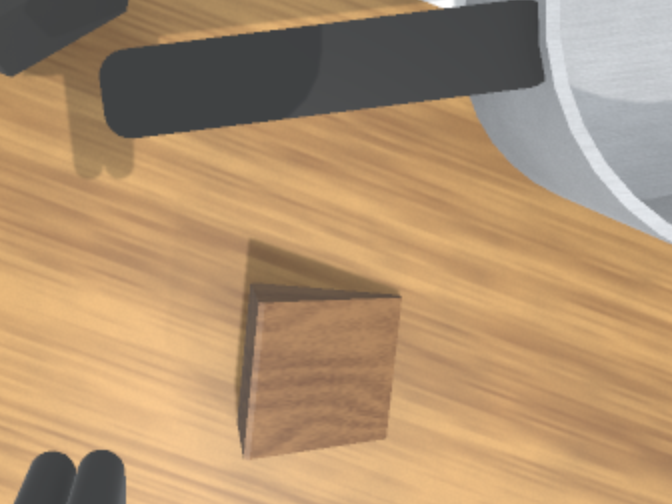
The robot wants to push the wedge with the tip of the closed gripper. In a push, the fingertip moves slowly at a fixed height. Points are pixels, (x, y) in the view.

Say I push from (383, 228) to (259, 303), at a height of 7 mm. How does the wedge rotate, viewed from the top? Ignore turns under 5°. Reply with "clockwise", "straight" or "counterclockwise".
counterclockwise
